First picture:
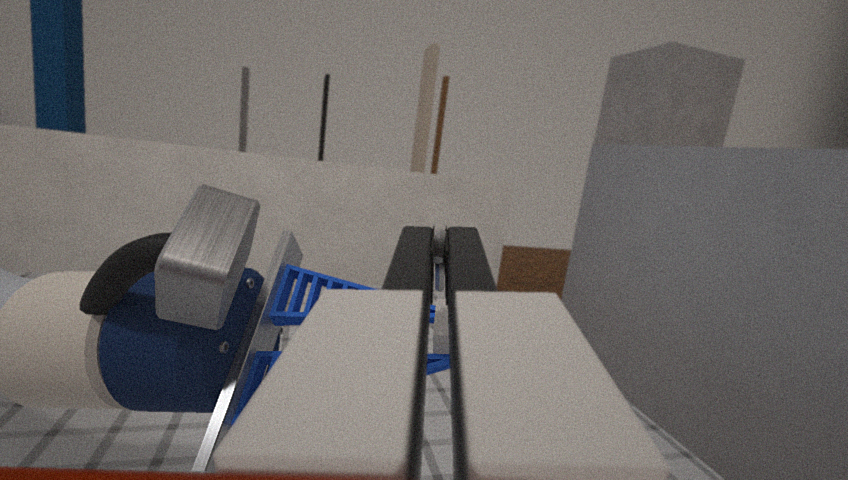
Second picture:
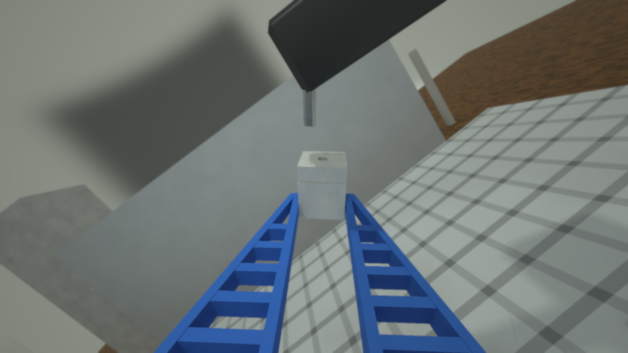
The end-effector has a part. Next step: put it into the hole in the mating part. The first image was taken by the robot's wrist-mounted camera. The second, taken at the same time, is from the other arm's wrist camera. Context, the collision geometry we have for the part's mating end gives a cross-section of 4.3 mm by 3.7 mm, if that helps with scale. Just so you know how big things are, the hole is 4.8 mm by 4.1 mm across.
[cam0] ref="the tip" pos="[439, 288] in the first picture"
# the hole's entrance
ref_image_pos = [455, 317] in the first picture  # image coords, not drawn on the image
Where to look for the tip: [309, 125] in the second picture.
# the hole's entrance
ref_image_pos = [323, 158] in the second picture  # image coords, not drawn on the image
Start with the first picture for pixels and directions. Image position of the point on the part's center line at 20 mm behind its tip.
[440, 257]
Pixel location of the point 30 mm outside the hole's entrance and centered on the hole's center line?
[458, 275]
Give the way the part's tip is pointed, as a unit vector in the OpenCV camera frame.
[0.02, 0.67, 0.74]
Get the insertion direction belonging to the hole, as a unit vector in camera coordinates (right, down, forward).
[0.02, 0.67, 0.74]
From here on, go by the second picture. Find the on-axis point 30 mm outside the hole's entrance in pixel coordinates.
[324, 77]
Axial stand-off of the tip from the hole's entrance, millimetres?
14.7 mm
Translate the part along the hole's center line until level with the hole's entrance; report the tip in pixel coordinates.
[310, 165]
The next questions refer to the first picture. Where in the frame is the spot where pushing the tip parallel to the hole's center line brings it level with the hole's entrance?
[439, 307]
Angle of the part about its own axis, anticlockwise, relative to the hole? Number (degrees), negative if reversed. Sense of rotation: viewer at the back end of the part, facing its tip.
-1
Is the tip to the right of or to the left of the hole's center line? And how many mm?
7.2 mm left
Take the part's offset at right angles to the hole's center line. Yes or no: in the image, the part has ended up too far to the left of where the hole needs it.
Yes
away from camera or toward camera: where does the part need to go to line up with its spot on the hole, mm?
toward camera, 4.7 mm
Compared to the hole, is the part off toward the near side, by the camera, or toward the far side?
Toward the far side, 4.7 mm.
